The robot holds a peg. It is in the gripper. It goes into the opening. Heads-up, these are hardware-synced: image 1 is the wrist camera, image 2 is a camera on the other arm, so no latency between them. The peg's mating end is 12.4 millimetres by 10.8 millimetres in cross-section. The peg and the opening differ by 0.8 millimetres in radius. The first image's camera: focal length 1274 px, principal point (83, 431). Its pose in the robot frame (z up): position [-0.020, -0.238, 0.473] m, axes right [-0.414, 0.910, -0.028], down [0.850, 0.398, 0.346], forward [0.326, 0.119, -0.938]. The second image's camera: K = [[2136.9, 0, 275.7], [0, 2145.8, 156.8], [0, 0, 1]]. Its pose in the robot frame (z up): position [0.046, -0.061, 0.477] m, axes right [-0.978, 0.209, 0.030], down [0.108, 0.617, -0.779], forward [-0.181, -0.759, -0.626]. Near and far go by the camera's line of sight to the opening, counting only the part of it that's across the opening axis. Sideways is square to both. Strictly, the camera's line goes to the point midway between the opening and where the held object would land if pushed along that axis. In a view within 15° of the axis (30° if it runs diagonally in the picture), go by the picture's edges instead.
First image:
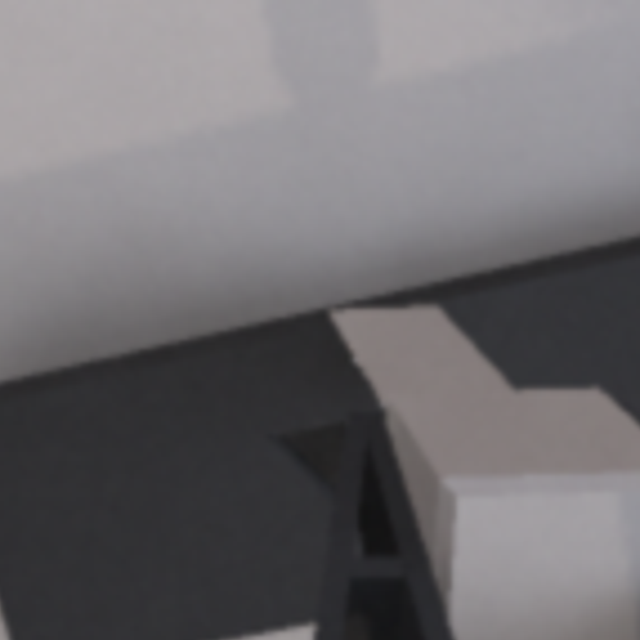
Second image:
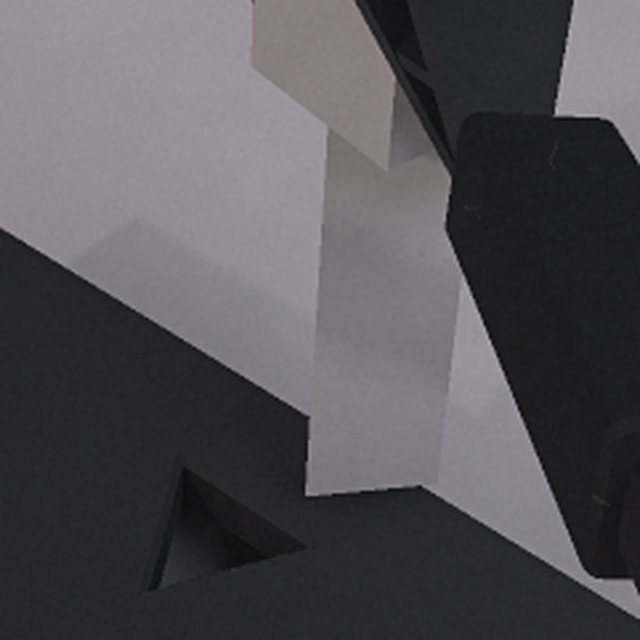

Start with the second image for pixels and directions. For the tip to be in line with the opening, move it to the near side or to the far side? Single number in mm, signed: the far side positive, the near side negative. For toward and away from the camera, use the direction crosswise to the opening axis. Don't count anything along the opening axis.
-7.7

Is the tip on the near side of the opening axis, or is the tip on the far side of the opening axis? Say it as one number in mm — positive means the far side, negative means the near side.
7.7

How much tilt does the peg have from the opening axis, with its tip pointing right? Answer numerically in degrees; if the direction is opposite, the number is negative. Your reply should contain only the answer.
0

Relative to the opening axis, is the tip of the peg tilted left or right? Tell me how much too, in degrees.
0°

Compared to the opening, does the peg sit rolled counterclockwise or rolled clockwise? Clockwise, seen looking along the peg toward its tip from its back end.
clockwise

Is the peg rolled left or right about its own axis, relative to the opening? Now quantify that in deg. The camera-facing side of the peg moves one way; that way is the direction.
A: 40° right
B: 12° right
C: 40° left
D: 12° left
D

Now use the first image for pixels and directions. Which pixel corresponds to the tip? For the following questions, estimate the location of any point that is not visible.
(380, 338)

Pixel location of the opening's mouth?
(346, 457)

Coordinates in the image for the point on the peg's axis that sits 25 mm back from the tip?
(430, 409)

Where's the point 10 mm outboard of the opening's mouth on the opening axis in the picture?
(361, 489)

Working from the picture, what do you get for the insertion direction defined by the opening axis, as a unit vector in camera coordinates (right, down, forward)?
[0.03, -0.35, 0.94]

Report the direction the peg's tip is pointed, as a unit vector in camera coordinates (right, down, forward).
[0.03, -0.34, 0.94]

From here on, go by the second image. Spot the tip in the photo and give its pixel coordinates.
(364, 463)

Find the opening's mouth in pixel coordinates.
(213, 528)

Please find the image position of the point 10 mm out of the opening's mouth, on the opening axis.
(215, 451)

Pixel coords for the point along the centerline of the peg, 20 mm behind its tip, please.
(377, 305)

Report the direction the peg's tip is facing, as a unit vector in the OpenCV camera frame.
[-0.03, 0.78, 0.63]

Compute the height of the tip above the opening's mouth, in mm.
1.4

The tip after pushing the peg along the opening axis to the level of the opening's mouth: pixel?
(363, 473)

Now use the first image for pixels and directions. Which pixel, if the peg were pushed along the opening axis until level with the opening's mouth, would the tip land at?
(378, 334)

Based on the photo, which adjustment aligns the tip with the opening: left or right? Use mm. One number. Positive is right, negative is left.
-10.1

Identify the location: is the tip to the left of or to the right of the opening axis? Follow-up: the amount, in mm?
10.1 mm right
